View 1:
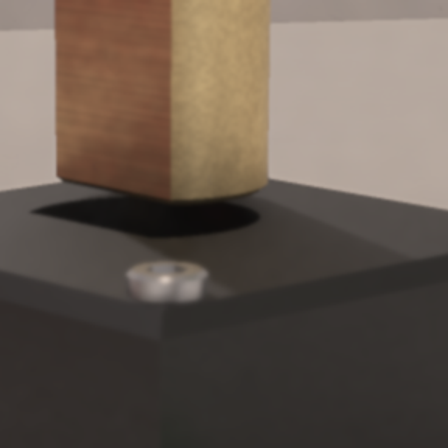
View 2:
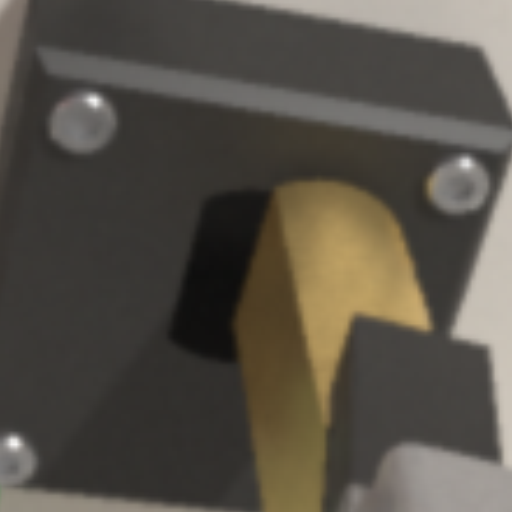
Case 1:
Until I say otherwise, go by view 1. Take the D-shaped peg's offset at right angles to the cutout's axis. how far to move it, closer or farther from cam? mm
closer, 6.3 mm
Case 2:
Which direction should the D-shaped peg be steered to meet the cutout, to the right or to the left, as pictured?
It should be steered to the left.
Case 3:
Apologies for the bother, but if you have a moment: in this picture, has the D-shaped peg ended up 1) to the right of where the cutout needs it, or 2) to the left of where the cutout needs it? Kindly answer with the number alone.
1
